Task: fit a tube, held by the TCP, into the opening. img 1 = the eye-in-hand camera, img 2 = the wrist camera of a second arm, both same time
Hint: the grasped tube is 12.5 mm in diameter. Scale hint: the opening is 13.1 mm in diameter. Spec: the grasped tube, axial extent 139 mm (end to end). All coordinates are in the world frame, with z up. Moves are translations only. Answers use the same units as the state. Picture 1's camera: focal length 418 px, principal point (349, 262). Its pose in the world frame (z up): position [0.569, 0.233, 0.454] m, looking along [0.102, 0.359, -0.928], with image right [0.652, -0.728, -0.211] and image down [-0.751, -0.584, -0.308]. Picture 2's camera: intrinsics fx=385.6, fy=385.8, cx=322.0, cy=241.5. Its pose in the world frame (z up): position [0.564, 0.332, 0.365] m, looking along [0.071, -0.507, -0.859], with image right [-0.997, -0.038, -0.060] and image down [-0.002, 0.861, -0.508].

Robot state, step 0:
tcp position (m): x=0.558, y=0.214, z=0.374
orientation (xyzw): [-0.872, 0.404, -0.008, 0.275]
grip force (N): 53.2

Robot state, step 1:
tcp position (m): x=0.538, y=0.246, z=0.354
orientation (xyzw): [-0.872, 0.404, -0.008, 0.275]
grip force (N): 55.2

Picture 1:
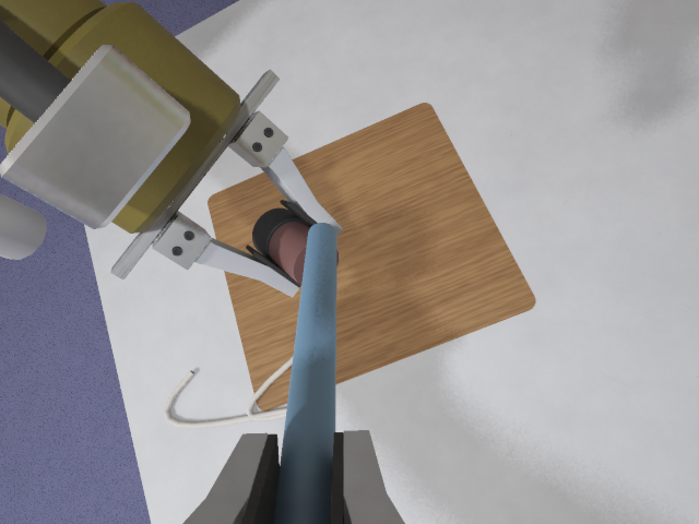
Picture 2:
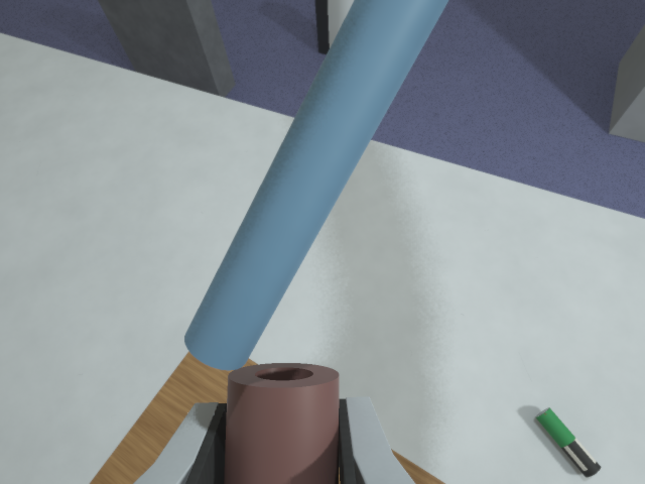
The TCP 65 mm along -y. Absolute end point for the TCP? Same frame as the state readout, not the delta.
x=0.538, y=0.181, z=0.354
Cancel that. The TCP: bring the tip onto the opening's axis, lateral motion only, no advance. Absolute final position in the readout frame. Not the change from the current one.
x=0.528, y=0.240, z=0.339
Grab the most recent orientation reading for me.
[-0.872, 0.404, -0.008, 0.275]
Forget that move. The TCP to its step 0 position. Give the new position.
x=0.558, y=0.214, z=0.374
